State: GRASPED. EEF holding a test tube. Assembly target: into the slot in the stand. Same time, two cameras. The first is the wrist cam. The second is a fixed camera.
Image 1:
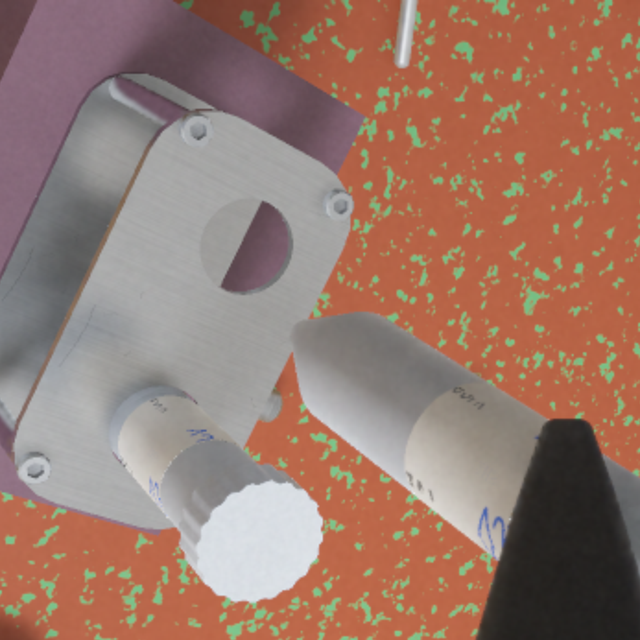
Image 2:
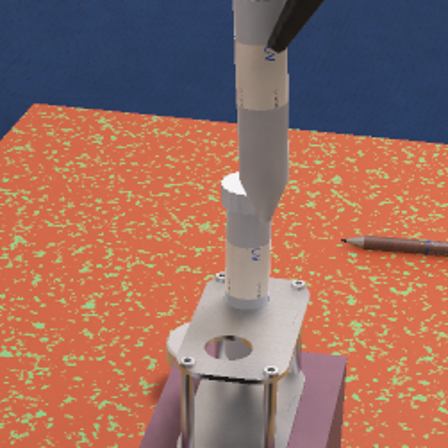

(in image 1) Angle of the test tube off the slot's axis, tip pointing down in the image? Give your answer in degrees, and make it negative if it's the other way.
-2
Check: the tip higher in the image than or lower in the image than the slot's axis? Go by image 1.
Higher
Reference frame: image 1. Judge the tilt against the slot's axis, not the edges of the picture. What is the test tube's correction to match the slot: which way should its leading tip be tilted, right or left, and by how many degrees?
Right, 3 degrees
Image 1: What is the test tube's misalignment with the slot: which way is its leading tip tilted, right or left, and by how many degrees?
Left, 3 degrees
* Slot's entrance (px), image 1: (247, 247)
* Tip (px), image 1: (303, 334)
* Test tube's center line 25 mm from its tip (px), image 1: (386, 392)
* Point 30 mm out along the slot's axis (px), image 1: (315, 293)
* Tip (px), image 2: (265, 219)
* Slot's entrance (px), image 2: (228, 347)
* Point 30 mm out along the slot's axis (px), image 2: (230, 277)
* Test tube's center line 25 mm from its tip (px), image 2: (263, 154)
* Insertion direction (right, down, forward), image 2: [0.00, 0.82, 0.57]
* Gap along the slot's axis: 5.24 cm
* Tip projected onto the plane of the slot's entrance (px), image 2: (261, 345)
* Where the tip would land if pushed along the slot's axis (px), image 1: (182, 244)
